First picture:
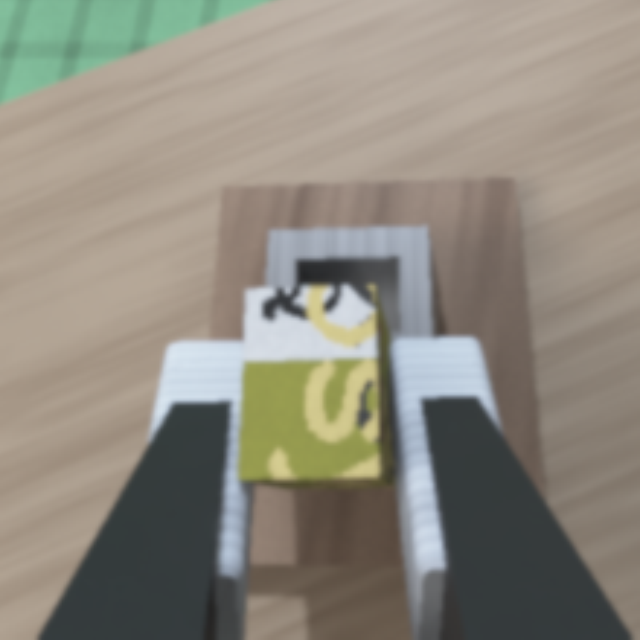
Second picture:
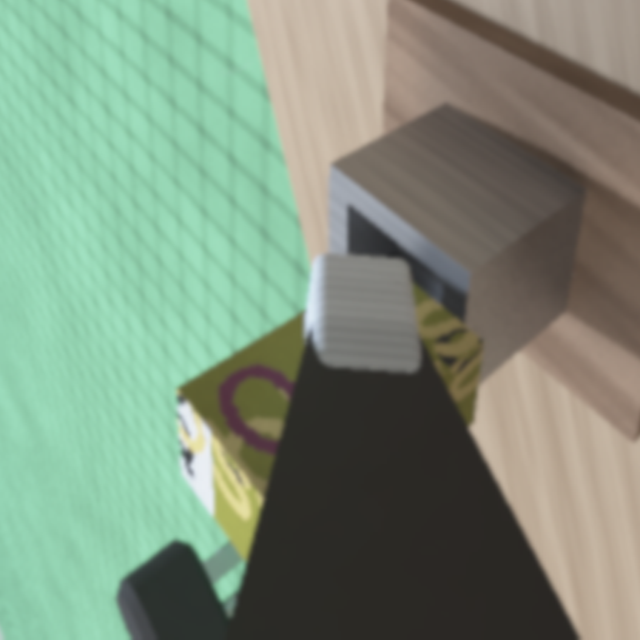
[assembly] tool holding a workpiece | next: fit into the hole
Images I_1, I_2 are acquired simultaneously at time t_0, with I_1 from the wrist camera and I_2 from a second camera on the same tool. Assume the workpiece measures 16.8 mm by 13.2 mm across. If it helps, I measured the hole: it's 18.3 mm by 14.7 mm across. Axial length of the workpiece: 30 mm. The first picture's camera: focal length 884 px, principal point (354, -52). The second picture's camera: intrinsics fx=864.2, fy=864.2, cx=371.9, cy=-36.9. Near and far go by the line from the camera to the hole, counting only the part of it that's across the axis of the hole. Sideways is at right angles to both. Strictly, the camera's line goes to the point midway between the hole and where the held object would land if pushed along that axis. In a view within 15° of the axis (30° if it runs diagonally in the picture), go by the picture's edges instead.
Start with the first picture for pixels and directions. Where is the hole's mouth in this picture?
(346, 327)

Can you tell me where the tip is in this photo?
(341, 410)

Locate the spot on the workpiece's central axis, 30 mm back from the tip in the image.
(309, 378)

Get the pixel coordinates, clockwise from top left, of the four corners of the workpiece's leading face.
(290, 339), (391, 336), (396, 487), (287, 489)

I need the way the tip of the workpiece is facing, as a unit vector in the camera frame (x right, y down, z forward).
[0.09, 0.54, 0.84]

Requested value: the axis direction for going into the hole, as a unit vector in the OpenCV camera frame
[0.12, 0.53, 0.84]

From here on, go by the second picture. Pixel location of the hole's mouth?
(390, 279)

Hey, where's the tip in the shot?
(429, 339)

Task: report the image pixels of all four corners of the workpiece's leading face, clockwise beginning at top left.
(386, 260), (484, 341), (474, 422), (381, 337)

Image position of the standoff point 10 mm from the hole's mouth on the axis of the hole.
(333, 318)

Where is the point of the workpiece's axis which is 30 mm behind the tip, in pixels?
(224, 485)

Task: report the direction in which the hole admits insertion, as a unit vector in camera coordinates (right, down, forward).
[0.74, -0.27, 0.61]

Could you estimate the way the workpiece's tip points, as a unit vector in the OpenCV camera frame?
[0.75, -0.23, 0.62]

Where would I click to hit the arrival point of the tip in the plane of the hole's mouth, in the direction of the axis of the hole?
(444, 327)

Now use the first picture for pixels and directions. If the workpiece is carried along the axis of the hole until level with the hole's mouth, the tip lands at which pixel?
(344, 412)

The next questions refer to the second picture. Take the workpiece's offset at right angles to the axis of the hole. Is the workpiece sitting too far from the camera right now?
No

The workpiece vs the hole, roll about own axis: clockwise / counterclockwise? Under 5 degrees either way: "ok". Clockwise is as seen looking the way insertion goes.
ok

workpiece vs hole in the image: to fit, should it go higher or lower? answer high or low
high

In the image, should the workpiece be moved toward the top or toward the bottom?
Top

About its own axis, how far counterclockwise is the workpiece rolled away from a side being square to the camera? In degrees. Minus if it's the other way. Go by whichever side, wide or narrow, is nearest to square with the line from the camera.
32
